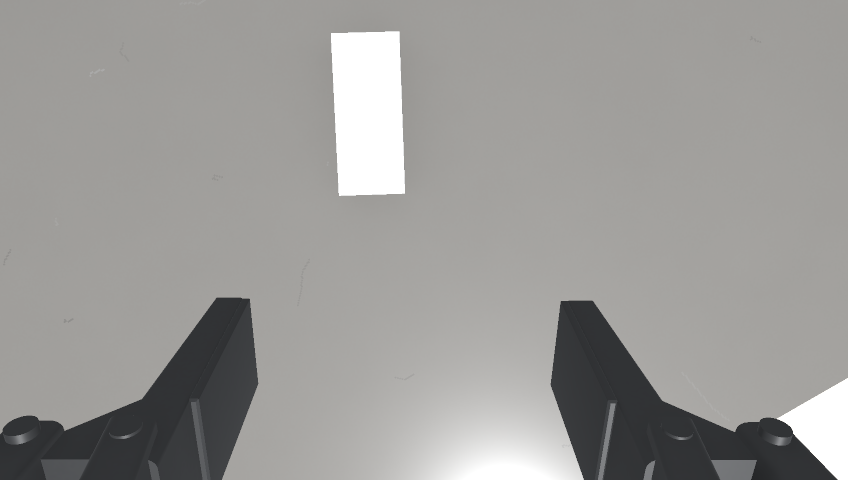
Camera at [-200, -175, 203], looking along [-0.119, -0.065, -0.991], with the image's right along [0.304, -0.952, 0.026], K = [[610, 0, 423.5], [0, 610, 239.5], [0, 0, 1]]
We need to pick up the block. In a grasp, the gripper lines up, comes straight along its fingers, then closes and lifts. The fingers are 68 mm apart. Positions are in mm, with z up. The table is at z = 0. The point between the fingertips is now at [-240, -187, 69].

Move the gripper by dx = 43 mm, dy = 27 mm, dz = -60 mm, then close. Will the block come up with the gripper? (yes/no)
yes

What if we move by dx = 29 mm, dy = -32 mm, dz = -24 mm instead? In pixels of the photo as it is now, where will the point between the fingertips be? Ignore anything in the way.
[556, 247]

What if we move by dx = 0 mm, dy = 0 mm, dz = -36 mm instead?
[406, 305]
